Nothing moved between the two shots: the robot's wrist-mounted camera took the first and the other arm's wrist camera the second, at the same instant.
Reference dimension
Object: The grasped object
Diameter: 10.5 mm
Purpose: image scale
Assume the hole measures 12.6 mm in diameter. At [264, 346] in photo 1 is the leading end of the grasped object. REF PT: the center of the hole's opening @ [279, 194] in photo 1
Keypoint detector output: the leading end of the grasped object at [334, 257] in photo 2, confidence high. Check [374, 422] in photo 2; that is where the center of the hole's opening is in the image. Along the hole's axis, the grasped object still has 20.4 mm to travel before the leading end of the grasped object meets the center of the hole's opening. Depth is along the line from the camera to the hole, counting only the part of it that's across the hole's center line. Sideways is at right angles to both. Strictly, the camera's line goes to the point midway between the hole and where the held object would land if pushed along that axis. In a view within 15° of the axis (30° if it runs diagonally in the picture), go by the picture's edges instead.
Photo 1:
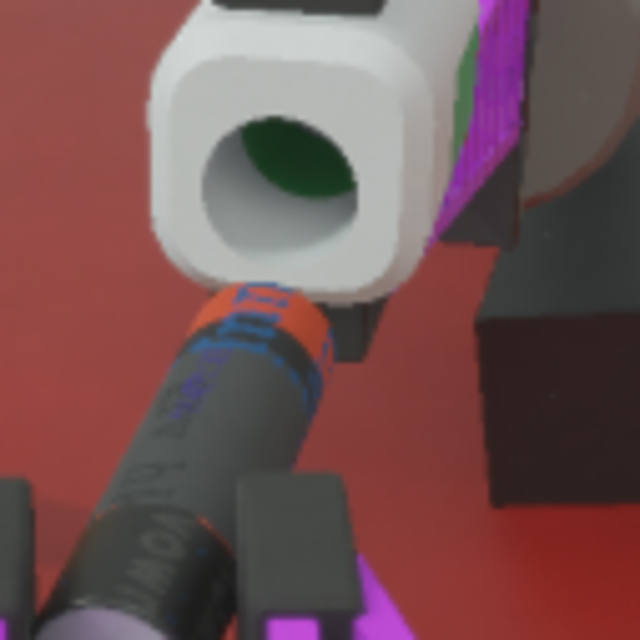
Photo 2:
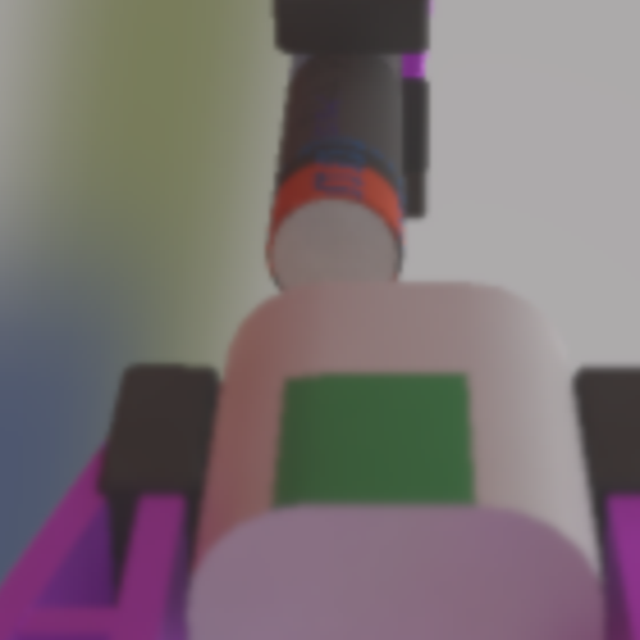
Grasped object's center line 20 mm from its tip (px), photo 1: [202, 478]
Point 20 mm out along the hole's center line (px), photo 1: [224, 299]
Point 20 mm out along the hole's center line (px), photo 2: [377, 295]
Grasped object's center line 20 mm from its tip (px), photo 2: [340, 157]
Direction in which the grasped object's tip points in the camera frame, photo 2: [0.01, 0.52, -0.85]
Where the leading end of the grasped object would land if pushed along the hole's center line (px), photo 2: [326, 383]
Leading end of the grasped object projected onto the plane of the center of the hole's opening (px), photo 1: [315, 235]
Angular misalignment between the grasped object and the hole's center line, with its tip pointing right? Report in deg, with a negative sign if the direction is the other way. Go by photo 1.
0
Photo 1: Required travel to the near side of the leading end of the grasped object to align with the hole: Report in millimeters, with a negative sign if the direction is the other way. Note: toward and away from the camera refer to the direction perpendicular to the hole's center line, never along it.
2
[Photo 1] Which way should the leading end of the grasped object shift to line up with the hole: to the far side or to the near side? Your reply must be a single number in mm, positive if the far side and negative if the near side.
-2
